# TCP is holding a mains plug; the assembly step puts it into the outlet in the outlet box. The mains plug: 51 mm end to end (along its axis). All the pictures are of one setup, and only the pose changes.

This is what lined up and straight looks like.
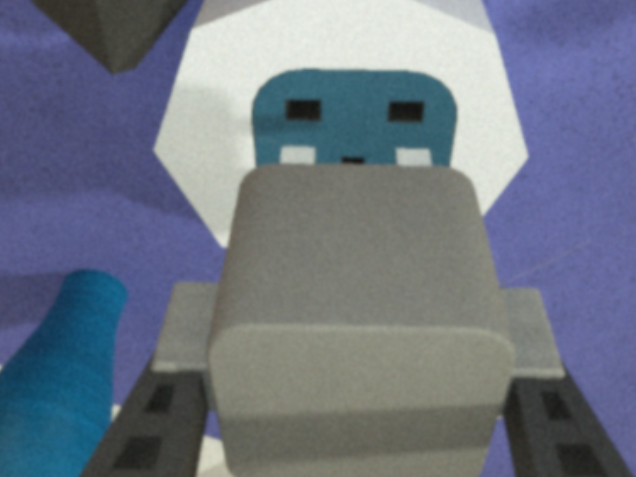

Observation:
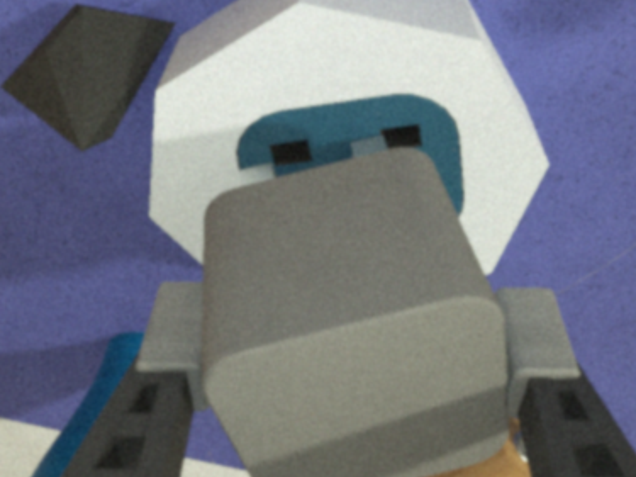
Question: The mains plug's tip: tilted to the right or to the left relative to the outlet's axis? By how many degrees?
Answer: 9.6 degrees left
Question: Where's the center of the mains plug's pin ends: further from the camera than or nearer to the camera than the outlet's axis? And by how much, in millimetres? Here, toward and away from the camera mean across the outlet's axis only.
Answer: 1.7 mm further
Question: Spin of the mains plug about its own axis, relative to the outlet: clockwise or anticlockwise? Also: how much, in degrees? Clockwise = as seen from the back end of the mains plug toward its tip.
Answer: 0.5 degrees anticlockwise

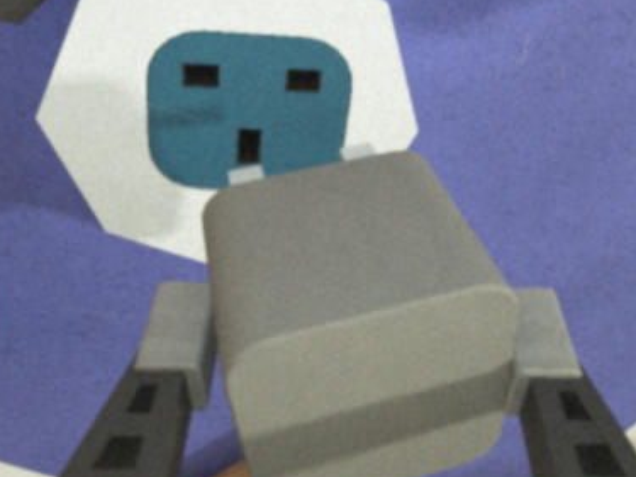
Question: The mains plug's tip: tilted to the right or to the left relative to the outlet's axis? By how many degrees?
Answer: 5.3 degrees left
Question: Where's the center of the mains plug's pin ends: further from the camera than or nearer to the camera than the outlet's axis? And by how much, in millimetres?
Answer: 9.6 mm further
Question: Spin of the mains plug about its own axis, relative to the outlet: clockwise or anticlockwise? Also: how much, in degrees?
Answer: 11.9 degrees anticlockwise

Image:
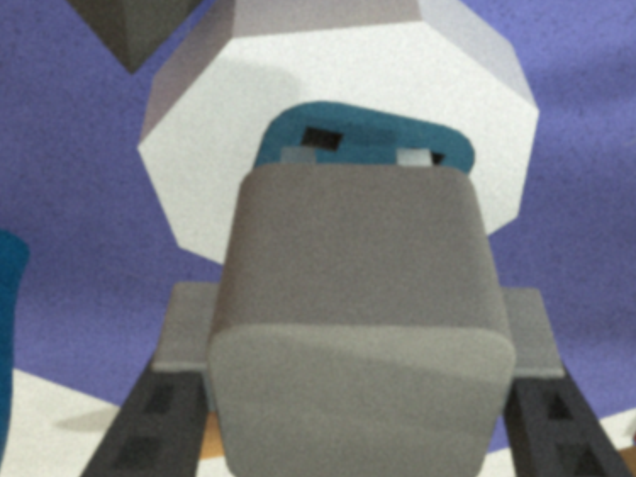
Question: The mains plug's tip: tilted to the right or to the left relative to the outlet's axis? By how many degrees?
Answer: 3.0 degrees right
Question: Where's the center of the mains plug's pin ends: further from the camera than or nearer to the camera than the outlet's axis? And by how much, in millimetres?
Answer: 1.6 mm nearer
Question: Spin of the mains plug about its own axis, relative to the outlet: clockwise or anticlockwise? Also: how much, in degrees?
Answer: 17.4 degrees anticlockwise

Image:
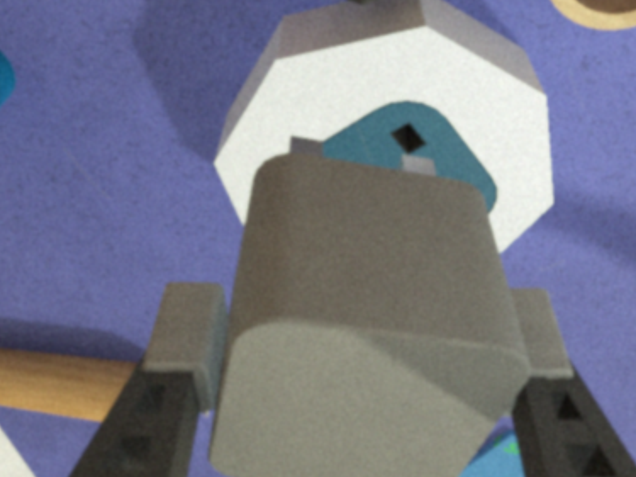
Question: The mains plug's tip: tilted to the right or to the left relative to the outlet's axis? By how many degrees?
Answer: 1.1 degrees left
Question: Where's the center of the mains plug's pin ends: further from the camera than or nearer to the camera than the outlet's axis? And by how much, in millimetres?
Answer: 17.8 mm nearer
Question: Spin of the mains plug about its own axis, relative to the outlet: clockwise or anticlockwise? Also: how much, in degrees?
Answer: 40.5 degrees anticlockwise

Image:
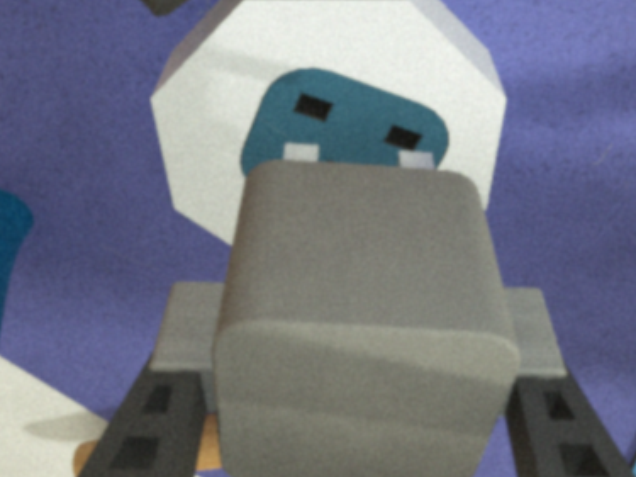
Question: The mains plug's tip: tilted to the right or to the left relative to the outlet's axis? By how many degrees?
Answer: 0.0 degrees
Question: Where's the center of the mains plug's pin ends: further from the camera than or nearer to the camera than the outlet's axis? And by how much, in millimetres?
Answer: 5.4 mm nearer
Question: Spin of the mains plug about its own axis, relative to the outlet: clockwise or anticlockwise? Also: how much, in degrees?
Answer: 17.9 degrees anticlockwise

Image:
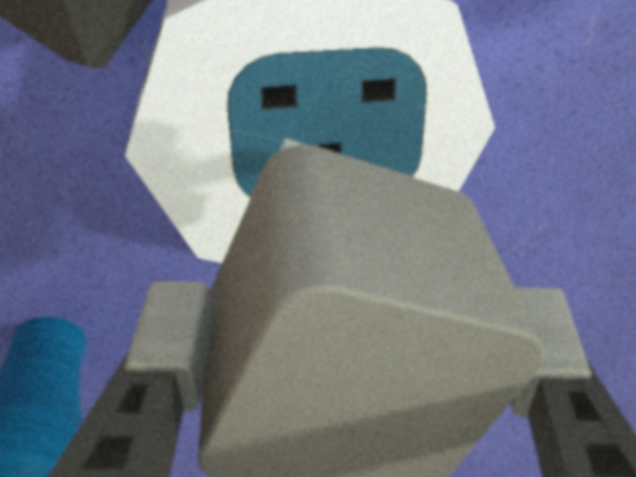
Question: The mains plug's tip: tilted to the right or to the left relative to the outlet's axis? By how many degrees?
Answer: 3.0 degrees right
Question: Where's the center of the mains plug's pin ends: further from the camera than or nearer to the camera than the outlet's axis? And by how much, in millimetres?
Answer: 5.4 mm further
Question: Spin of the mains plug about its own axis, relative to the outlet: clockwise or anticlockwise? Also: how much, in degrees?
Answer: 23.2 degrees clockwise

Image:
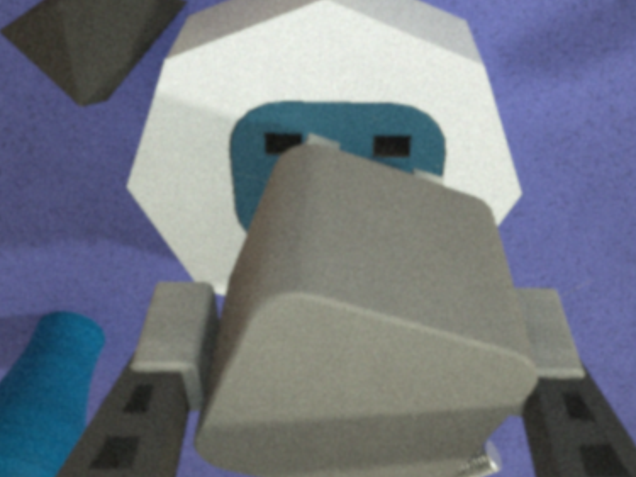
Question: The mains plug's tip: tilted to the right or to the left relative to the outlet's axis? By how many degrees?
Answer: 0.6 degrees right
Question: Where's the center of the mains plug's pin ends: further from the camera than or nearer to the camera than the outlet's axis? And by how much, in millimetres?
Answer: 0.0 mm
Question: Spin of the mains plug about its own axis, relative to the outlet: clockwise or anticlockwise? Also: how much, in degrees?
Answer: 20.4 degrees clockwise
